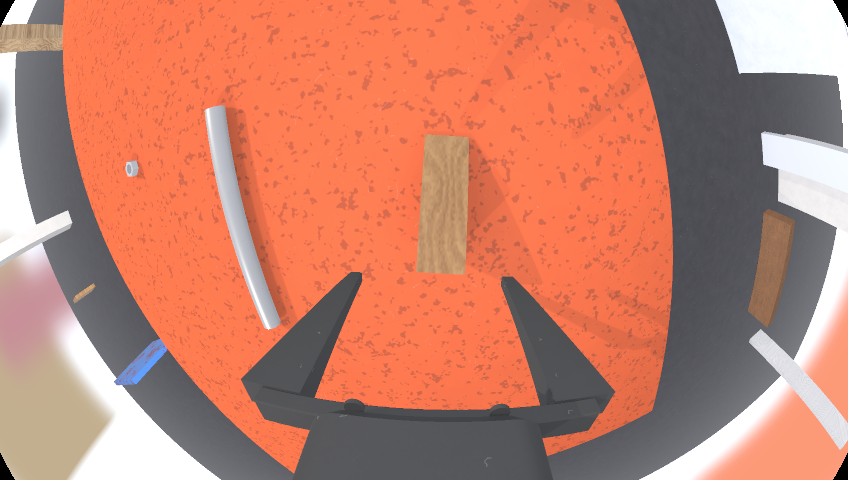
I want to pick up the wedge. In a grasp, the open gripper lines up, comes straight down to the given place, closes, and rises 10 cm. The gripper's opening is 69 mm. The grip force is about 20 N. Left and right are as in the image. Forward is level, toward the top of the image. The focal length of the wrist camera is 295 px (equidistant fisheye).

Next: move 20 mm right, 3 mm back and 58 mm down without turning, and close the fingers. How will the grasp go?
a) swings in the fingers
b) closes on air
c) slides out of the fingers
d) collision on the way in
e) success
e
